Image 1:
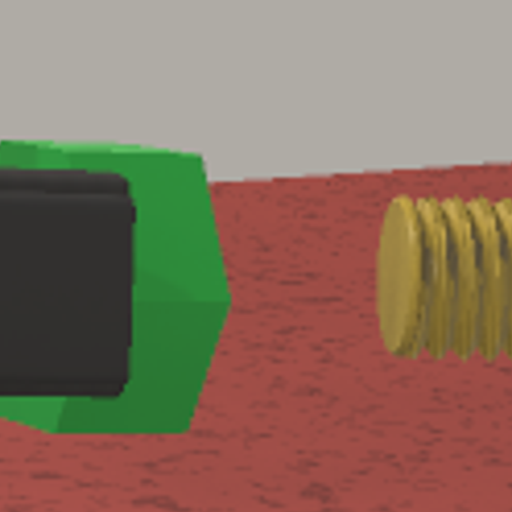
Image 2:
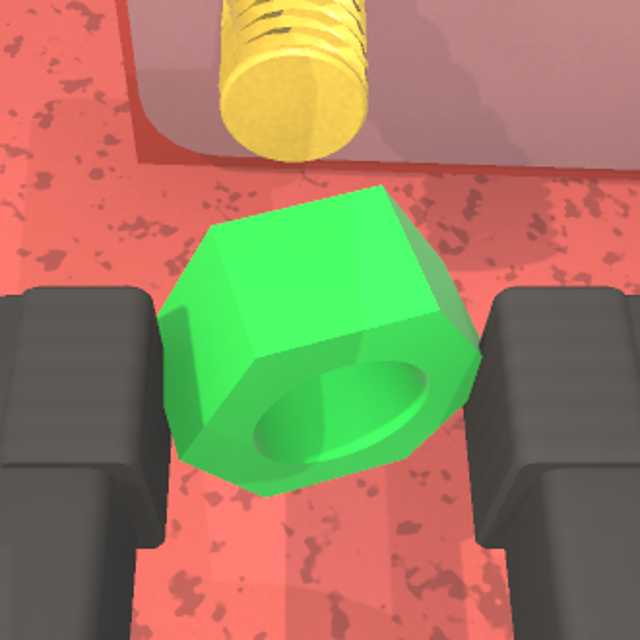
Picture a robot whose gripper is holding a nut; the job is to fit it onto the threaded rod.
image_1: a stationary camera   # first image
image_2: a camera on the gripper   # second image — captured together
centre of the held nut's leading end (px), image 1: (161, 286)
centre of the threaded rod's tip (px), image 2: (293, 112)
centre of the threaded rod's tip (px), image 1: (393, 276)
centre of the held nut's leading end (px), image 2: (296, 296)
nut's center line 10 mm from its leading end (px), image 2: (329, 382)
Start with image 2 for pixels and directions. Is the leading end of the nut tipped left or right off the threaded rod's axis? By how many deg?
17 deg left
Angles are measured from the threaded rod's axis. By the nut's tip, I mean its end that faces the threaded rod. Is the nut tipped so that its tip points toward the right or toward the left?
Its tip points toward the left.
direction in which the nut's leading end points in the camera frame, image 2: [-0.30, -0.85, 0.44]
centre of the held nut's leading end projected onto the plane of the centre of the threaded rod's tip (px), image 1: (393, 291)
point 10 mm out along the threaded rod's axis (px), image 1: (290, 274)
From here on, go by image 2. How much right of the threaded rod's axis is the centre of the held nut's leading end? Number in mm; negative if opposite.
+0.2
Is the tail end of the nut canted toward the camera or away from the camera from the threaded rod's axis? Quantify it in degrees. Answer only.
1 deg toward
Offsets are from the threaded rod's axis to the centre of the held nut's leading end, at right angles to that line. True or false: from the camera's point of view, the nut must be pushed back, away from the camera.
False
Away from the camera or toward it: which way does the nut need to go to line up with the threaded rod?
toward
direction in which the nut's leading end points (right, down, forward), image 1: [0.84, -0.01, 0.54]
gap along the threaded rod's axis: 22.3 mm
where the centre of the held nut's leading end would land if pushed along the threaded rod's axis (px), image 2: (295, 121)
